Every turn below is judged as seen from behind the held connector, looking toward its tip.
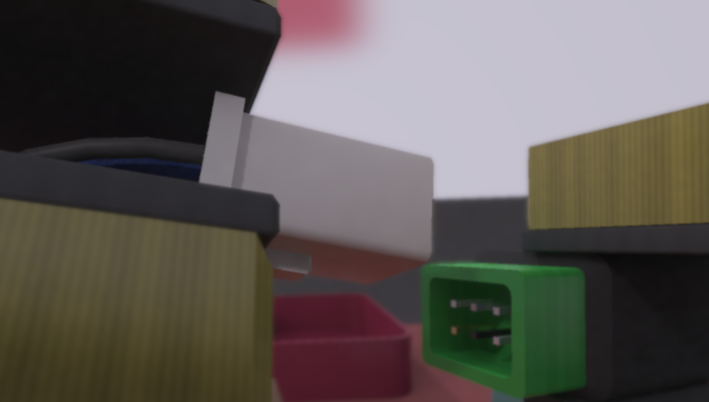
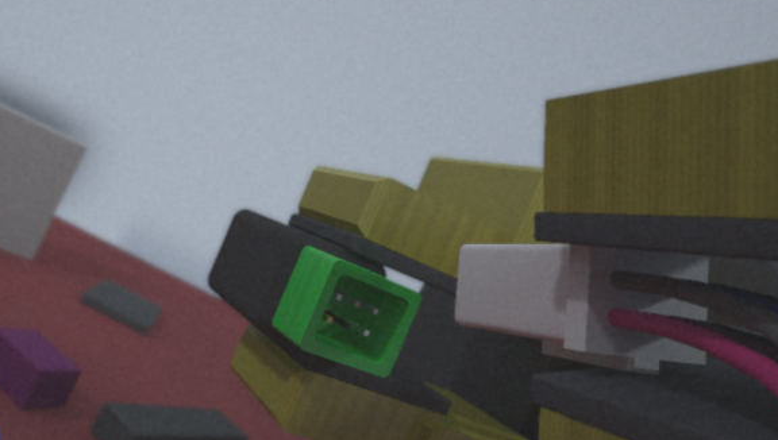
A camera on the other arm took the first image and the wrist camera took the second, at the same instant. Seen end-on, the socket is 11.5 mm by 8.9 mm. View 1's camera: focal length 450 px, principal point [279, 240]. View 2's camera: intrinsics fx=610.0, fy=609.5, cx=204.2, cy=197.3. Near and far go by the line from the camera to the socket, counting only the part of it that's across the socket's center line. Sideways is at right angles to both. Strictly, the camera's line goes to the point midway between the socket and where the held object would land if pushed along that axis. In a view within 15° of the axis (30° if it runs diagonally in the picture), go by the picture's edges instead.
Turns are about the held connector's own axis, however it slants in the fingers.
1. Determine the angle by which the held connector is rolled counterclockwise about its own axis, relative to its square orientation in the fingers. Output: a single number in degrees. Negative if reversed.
-7.7
